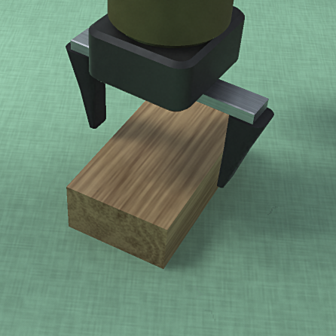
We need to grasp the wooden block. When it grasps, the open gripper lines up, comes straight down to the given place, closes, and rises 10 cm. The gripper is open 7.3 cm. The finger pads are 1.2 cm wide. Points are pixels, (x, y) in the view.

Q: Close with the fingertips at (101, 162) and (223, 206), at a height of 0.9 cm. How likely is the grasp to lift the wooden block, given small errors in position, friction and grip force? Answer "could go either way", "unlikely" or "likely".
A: likely
